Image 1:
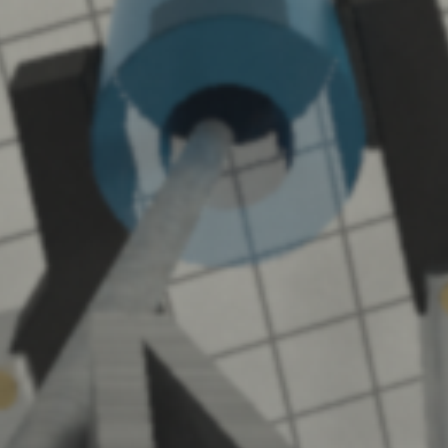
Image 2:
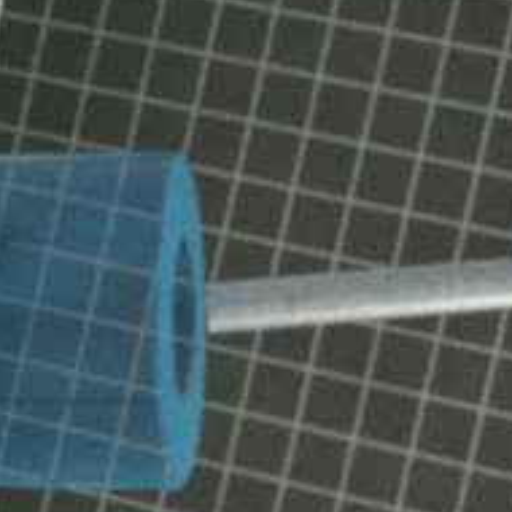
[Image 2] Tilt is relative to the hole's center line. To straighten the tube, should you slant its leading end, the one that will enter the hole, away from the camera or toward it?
away
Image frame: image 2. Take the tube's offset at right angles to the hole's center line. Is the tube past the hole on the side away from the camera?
Yes
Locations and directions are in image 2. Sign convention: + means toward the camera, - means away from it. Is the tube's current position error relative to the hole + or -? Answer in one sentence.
The error is -.
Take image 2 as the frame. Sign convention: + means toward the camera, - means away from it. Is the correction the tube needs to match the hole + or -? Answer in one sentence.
The correction is +.
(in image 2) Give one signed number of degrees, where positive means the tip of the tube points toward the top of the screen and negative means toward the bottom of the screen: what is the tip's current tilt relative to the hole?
-5
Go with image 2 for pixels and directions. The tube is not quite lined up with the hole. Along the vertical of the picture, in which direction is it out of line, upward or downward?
Upward
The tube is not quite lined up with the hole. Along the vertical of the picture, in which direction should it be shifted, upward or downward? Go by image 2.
Downward
